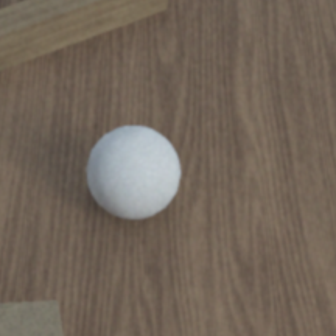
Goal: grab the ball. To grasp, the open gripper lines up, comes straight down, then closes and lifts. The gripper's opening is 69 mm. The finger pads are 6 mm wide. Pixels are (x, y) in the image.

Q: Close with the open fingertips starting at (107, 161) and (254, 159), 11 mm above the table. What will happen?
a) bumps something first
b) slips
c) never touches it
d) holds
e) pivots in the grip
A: a
